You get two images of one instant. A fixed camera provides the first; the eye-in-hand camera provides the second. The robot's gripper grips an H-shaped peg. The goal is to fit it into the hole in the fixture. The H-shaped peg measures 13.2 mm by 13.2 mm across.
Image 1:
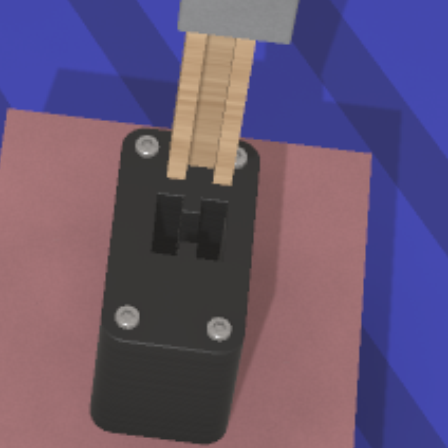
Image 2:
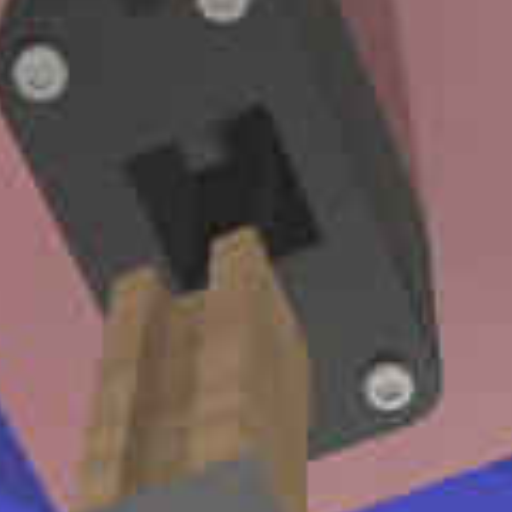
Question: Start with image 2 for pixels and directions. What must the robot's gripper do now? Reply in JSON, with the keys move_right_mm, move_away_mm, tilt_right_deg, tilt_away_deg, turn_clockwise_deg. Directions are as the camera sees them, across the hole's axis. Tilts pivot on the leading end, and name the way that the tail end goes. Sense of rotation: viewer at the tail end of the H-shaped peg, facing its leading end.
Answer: {"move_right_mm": -0.1, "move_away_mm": 0.0, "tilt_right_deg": 0, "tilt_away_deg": 0, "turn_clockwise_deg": 0}

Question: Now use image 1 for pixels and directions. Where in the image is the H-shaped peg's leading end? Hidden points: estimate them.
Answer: (201, 155)

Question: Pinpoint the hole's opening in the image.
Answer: (190, 226)

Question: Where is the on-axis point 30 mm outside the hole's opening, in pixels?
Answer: (202, 146)

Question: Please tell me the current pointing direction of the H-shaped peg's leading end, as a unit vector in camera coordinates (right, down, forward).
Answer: [-0.02, 0.62, 0.79]

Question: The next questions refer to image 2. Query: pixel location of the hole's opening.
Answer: (223, 202)

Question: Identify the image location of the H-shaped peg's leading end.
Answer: (212, 316)

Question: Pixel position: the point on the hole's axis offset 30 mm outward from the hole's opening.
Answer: (210, 332)

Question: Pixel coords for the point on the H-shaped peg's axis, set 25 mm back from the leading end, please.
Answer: (199, 449)

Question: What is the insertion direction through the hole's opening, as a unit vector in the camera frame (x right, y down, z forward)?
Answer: [0.06, -0.59, 0.80]

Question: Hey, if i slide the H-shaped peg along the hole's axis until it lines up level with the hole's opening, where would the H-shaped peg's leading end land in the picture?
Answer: (224, 202)

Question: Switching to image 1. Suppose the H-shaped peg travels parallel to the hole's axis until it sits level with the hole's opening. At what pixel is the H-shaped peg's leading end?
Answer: (190, 227)
